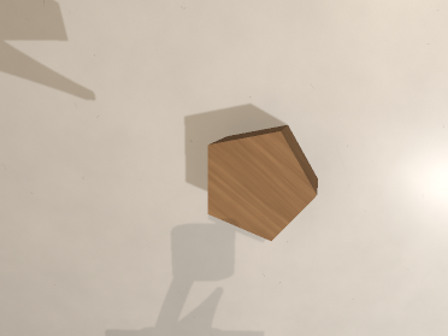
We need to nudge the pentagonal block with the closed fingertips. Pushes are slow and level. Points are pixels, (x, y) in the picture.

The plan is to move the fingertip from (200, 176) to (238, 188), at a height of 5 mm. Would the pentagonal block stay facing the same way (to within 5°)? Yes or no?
No
